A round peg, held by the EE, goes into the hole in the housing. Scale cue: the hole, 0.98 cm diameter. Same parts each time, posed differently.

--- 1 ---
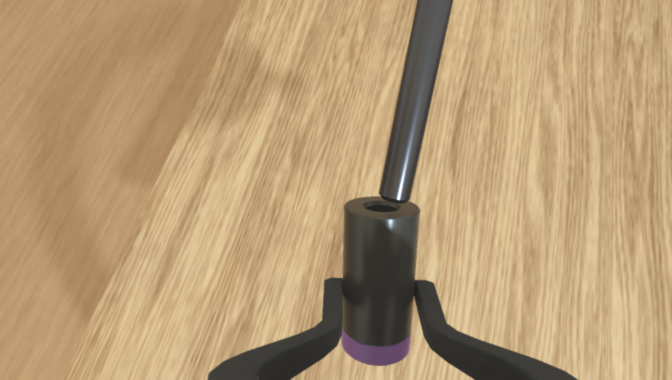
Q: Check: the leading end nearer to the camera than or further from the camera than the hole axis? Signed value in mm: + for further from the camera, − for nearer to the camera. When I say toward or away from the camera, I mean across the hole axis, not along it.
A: -3.6
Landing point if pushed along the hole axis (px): [392, 210]
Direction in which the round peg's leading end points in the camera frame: [-0.17, 0.97, 0.19]

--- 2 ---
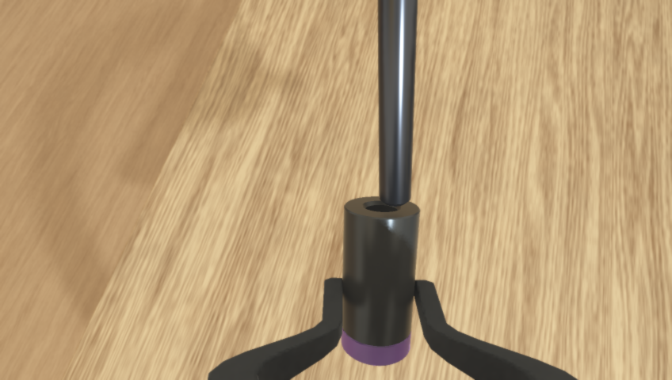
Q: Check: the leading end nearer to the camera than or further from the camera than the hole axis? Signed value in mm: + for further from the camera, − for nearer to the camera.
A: -2.8
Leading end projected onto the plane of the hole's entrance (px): [394, 209]
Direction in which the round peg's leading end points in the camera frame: [0.06, 0.91, 0.42]

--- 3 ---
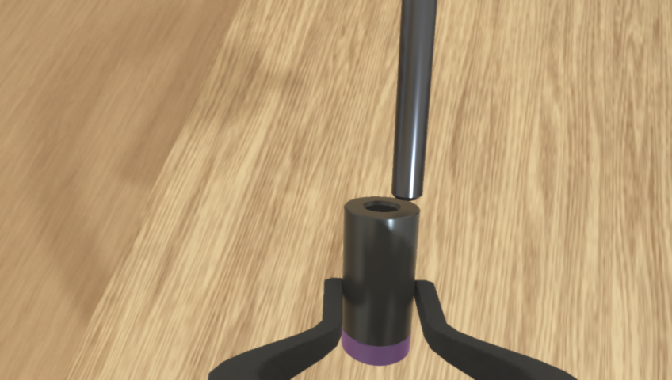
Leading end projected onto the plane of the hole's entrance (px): [405, 207]
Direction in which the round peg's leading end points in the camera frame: [-0.01, 0.97, 0.25]

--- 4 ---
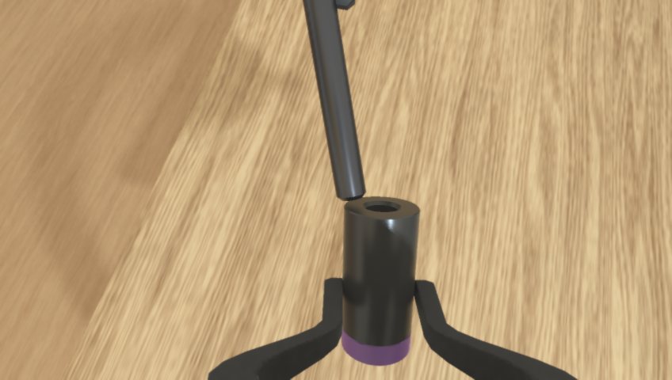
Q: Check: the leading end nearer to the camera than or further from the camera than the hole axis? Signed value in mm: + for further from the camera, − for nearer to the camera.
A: 0.3
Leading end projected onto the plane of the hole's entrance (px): [351, 204]
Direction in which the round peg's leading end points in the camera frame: [0.17, 0.97, 0.16]

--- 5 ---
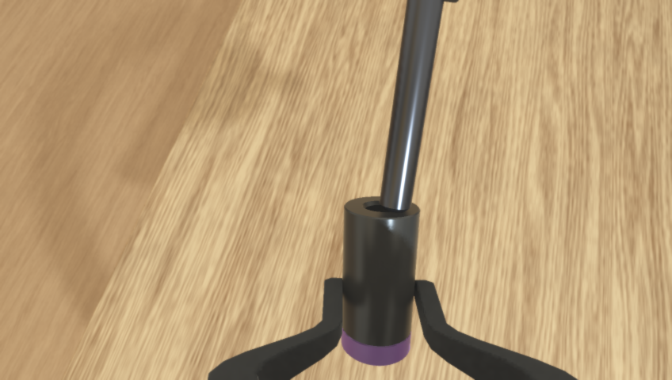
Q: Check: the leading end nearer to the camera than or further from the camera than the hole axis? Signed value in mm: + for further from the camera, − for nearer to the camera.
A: -3.6
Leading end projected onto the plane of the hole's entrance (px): [394, 210]
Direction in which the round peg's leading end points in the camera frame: [-0.10, 0.96, 0.25]
